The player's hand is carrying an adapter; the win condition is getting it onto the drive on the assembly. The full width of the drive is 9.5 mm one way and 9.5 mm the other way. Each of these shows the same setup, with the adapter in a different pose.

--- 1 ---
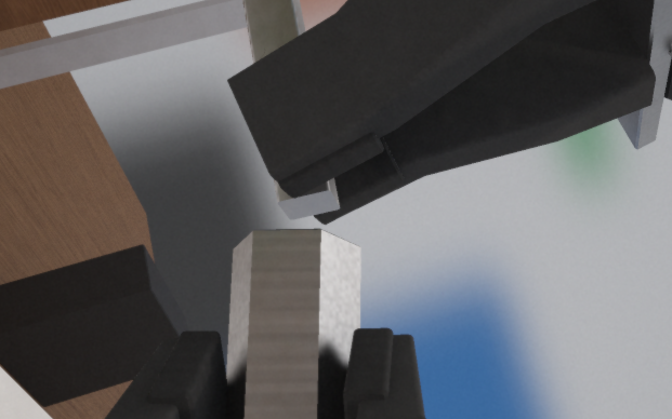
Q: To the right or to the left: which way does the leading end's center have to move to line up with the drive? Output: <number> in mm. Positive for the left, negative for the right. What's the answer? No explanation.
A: -3
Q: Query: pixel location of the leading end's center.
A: [297, 246]
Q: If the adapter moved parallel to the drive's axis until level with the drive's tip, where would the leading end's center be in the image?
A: [289, 201]
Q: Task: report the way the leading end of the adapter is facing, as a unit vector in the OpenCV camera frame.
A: [-0.02, -0.96, 0.27]

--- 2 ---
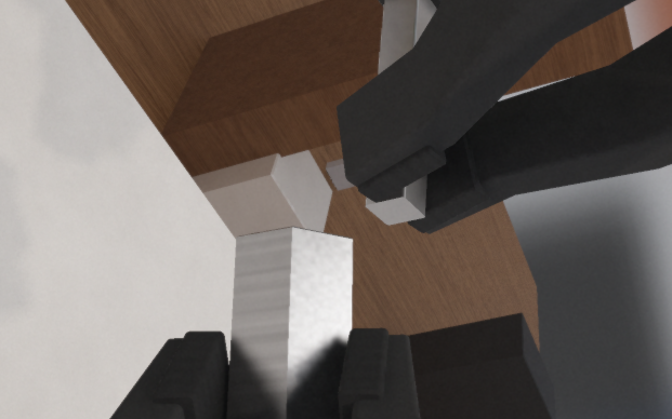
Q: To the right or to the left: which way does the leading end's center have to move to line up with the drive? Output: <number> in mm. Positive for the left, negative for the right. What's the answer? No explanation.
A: -18
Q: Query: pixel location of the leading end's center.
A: [297, 246]
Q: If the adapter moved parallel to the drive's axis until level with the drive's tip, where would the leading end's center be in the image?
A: [310, 141]
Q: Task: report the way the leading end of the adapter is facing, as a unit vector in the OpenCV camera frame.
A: [-0.02, -0.96, 0.27]

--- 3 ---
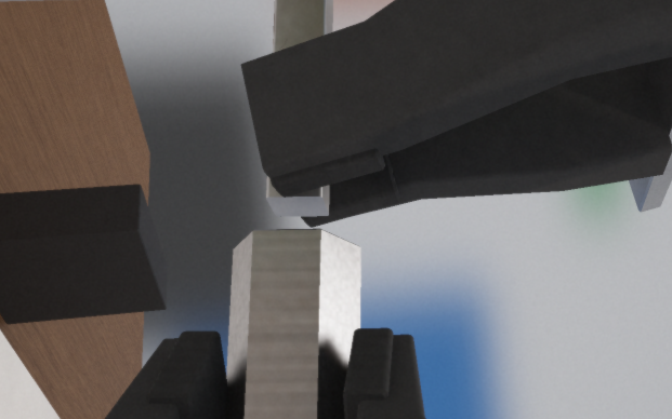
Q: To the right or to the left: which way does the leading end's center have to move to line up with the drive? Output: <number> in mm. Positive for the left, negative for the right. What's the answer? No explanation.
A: 0
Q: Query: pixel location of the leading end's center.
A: [297, 246]
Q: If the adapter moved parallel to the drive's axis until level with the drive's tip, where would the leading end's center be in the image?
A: [298, 206]
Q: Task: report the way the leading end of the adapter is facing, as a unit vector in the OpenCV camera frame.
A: [-0.02, -0.96, 0.27]

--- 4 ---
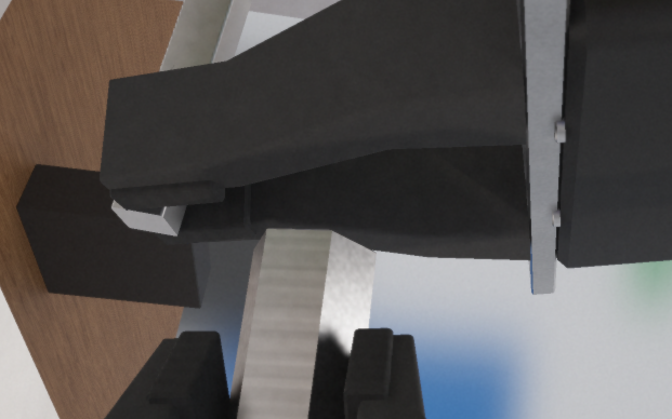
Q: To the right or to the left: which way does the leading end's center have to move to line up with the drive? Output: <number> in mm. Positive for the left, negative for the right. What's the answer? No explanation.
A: 29
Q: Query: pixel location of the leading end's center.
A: [314, 249]
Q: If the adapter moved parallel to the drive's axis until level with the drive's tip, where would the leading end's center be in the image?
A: [316, 242]
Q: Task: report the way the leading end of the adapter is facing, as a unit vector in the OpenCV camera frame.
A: [0.08, -0.95, 0.32]

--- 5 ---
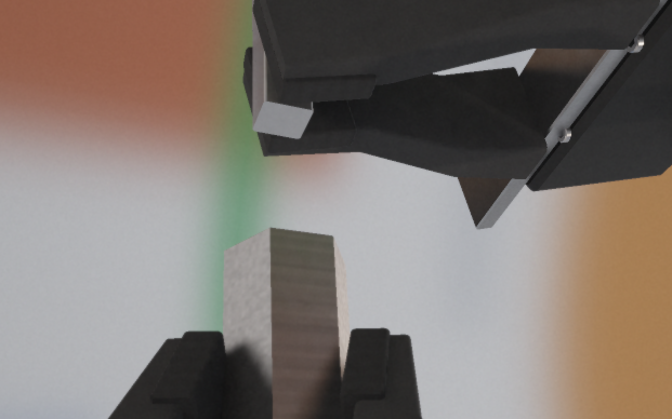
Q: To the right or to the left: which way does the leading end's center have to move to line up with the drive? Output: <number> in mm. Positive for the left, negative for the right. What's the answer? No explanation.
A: 0
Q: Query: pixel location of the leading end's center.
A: [286, 256]
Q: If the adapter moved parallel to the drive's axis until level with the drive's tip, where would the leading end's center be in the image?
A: [283, 120]
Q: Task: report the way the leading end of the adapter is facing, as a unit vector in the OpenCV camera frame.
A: [-0.11, -0.89, 0.43]
